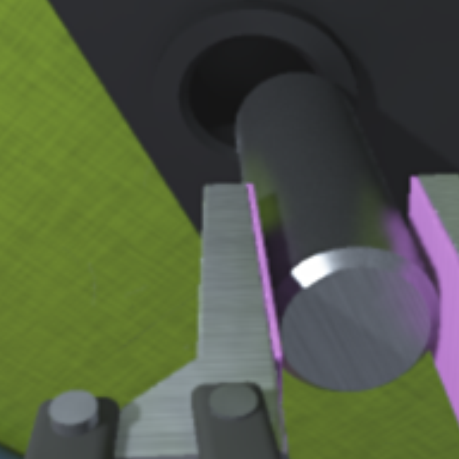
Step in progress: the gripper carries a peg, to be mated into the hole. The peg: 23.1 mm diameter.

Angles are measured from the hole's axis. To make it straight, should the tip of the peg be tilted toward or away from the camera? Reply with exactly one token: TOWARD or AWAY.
TOWARD
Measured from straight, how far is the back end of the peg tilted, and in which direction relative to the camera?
9.6°, toward the camera
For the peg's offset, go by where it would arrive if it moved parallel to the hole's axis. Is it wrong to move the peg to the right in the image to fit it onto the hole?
Yes
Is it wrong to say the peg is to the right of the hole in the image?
No
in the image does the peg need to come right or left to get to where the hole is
left
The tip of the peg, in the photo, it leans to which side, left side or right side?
left
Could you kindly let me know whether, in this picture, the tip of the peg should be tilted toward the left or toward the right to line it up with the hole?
The tip should be tilted toward the right.
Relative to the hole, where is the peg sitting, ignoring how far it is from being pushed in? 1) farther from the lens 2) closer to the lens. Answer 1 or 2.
1
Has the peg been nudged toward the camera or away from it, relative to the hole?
Away from it
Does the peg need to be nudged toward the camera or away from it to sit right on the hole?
Toward it
